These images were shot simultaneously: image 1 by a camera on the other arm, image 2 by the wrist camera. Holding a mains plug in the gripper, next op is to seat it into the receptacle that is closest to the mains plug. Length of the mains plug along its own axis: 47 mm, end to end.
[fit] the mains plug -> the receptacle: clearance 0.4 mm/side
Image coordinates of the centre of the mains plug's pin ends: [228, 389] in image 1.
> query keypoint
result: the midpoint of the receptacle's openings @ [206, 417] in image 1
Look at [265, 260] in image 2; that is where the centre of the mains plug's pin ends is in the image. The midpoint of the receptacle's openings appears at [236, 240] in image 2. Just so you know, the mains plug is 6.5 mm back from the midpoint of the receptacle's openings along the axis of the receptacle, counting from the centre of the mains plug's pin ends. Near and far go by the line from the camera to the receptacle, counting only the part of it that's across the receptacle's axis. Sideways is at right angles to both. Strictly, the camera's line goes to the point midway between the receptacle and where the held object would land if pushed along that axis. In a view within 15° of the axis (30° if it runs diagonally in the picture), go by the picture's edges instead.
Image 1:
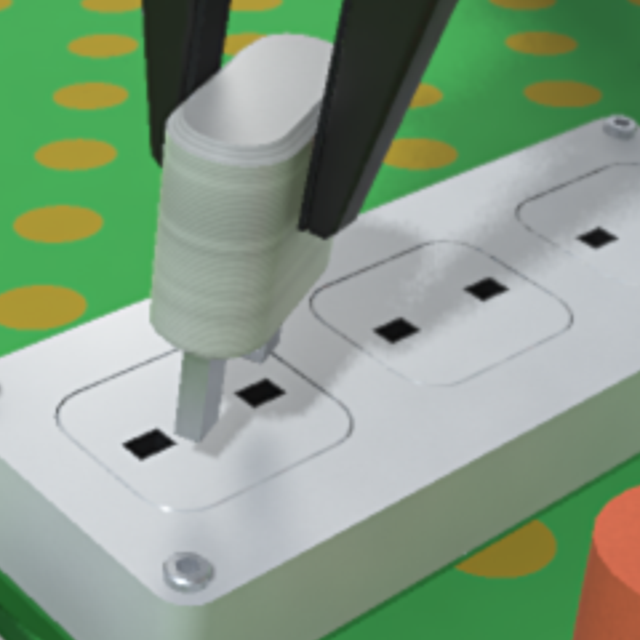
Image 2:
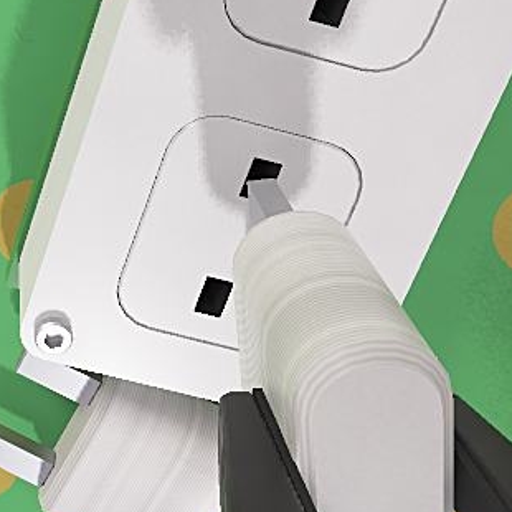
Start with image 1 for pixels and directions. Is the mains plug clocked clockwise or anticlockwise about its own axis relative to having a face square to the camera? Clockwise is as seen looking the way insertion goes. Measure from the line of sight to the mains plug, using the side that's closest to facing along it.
Clockwise

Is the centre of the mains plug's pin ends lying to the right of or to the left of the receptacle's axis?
Right

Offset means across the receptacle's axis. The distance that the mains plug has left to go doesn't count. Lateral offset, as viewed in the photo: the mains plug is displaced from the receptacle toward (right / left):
Right

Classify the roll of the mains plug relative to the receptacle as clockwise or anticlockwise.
Anticlockwise

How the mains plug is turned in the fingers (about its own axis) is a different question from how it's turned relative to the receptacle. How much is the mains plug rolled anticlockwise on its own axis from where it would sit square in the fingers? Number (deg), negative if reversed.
8

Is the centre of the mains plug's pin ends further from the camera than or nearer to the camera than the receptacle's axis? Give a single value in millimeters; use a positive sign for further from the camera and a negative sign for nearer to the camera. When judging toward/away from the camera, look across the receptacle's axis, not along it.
-1.2

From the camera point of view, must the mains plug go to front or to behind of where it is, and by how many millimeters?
To behind, 1.2 mm

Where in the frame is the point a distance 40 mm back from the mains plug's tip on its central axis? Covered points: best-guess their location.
[262, 137]

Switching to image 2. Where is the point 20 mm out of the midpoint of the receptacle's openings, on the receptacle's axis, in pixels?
[269, 312]

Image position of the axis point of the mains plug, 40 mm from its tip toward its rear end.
[356, 446]

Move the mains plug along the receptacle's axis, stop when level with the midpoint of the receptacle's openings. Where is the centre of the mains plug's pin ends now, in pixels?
[255, 238]

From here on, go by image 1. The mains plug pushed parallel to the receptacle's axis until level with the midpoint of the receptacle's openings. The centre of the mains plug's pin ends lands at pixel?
[223, 425]
